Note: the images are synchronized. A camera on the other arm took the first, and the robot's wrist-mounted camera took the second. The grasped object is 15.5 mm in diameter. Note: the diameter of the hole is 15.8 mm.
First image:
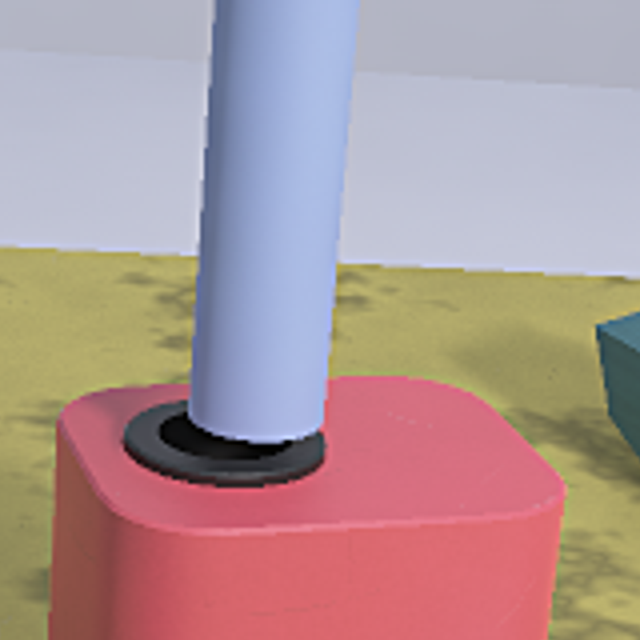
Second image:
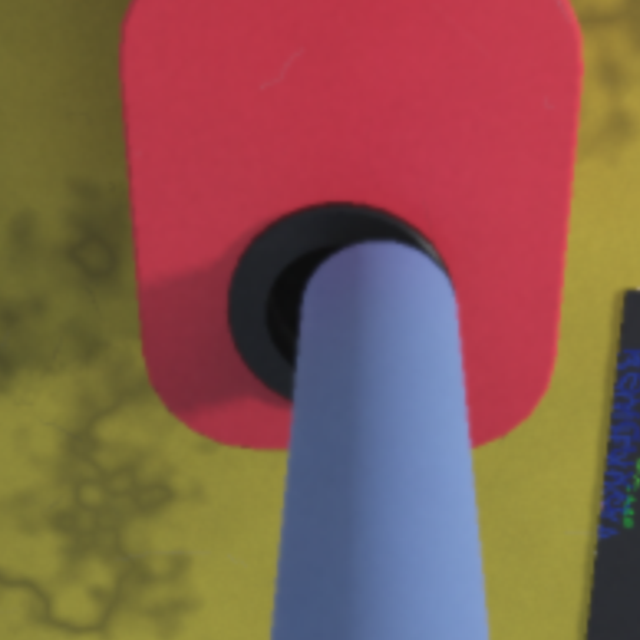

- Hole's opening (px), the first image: (225, 434)
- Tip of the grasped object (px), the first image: (255, 415)
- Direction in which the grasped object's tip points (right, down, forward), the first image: [-0.03, 0.92, 0.38]
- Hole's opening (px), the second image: (341, 316)
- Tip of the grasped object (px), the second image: (379, 313)
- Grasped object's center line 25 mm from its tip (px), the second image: (379, 443)
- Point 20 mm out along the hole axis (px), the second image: (336, 414)
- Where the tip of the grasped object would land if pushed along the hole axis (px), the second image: (379, 296)
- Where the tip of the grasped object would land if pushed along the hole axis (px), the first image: (253, 446)
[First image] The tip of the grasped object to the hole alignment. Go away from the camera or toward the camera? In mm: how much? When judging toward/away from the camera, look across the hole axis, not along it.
Away, 3.0 mm
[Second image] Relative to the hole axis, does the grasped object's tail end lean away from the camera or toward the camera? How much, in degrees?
0°
